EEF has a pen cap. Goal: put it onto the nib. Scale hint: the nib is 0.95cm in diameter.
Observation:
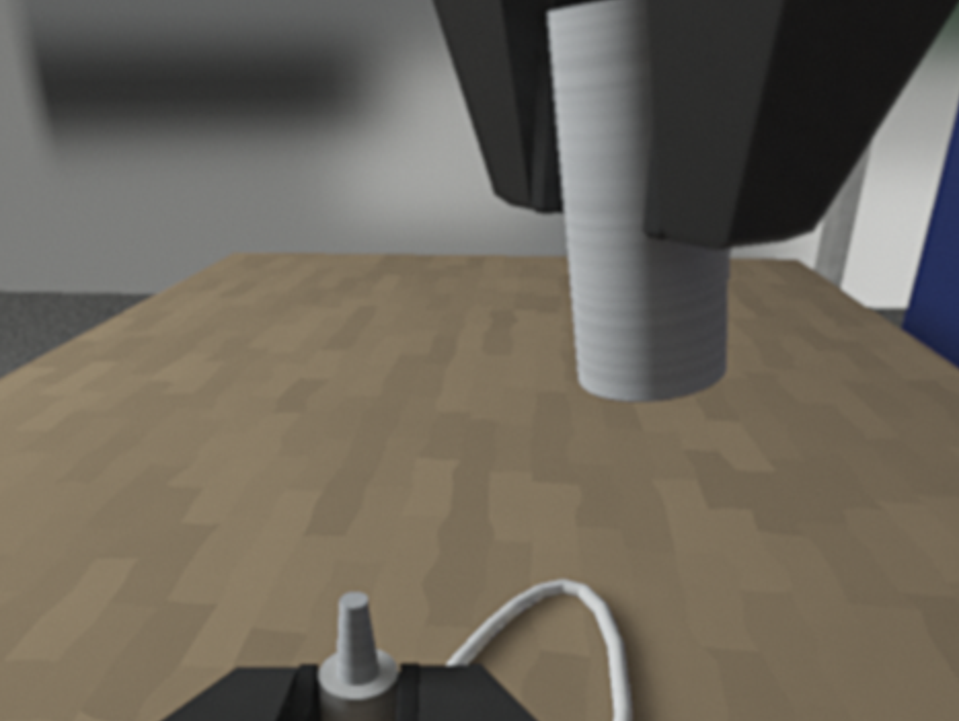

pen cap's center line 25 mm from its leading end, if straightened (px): x=685, y=79
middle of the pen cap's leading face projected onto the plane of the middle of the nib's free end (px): x=628, y=577
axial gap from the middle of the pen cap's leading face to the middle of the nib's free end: 22.9 mm
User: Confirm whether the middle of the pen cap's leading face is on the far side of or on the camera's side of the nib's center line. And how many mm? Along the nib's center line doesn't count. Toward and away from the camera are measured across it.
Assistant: far side, 6.1 mm
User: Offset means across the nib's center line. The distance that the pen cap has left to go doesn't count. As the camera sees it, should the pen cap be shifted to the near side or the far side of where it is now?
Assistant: the near side
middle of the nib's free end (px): x=353, y=599
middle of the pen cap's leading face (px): x=651, y=374
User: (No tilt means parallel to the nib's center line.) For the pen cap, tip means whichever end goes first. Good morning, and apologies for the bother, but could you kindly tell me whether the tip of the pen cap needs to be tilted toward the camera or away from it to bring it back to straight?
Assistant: Toward
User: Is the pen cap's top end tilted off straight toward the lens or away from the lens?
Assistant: Toward the lens, 3 degrees.
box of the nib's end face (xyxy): [340, 592, 367, 607]
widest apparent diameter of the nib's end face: 28 px
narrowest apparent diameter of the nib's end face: 15 px
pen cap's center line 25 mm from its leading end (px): x=640, y=84
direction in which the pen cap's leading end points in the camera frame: [0.16, 0.86, 0.48]
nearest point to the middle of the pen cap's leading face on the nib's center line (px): x=340, y=390
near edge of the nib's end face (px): x=351, y=607
